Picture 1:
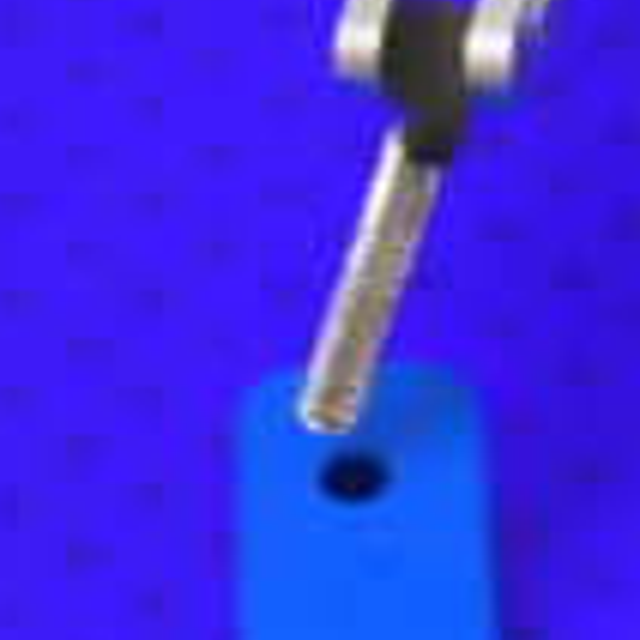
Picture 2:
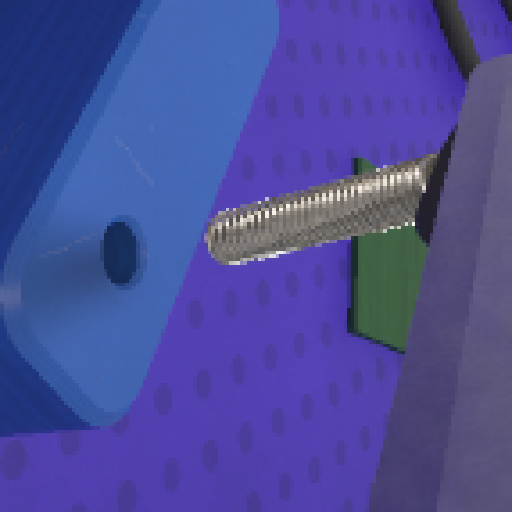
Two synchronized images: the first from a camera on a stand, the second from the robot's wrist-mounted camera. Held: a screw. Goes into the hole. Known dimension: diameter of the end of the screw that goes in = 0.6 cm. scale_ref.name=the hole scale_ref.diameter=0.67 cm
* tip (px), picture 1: (324, 418)
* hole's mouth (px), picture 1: (352, 474)
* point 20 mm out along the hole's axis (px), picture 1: (347, 327)
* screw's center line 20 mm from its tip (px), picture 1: (382, 247)
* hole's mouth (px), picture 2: (125, 252)
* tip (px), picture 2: (226, 238)
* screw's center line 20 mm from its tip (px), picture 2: (353, 206)
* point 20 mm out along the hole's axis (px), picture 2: (292, 229)
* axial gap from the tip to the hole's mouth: 10 mm
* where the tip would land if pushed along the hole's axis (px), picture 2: (144, 249)
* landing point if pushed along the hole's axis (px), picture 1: (327, 493)
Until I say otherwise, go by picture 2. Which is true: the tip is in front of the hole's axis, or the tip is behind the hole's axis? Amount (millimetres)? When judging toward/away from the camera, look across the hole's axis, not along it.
4 mm behind
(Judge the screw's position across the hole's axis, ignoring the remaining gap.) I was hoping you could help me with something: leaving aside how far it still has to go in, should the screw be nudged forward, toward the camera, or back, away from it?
forward
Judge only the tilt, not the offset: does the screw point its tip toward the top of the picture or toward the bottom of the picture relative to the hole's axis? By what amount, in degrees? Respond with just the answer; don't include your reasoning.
4° down
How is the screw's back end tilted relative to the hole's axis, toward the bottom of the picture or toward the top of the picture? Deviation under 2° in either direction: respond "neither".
up
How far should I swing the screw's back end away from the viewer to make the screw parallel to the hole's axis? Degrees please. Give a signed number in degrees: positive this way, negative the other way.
21
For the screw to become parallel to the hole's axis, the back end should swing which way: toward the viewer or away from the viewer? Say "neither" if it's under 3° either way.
away
